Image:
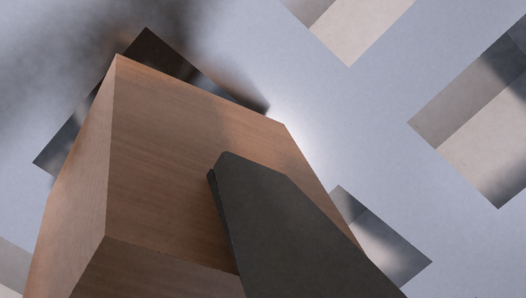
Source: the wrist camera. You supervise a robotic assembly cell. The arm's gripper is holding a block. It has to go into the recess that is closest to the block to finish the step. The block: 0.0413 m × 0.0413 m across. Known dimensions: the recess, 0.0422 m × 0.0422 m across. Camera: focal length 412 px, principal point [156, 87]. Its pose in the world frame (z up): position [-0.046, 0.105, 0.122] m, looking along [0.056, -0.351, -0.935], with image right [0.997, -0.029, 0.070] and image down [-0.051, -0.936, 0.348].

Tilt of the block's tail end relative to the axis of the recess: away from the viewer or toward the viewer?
Away
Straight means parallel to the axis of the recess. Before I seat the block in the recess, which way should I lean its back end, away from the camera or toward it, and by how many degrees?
Toward the camera, by 7 degrees.
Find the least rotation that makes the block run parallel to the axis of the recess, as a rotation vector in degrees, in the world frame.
[-7, 1, 0]
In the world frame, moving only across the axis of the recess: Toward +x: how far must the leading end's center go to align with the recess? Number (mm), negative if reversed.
-1
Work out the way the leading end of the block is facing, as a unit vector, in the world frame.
[0.01, 0.12, -0.99]
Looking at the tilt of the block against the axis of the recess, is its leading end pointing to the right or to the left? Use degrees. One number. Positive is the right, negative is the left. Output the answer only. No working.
1
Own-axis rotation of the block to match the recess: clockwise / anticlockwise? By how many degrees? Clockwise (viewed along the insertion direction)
15 degrees clockwise
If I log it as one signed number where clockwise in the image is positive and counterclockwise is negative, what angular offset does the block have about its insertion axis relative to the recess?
-15°
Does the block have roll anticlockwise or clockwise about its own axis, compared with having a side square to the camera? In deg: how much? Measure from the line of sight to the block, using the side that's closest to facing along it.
32 degrees clockwise
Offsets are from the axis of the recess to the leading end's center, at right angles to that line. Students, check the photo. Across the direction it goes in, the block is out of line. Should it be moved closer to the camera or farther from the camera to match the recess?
Closer
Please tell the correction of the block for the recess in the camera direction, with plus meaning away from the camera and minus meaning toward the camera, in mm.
-2 mm
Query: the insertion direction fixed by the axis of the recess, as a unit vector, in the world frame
[0.00, 0.00, -1.00]
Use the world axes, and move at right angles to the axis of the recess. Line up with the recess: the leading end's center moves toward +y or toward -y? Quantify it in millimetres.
2 mm +y
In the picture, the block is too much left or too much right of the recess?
Too much right
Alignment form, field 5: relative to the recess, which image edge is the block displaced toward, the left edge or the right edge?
Right edge
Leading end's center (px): [162, 162]
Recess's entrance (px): [157, 149]
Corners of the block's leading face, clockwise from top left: [116, 53], [283, 123], [197, 244], [47, 198]
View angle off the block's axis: 38 degrees
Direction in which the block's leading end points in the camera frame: [-0.06, -0.45, 0.89]
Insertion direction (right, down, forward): [-0.07, -0.35, 0.93]
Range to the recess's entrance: 10.0 cm
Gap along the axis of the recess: 3 mm
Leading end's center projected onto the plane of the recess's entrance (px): [161, 155]
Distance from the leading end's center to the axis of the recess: 2 mm
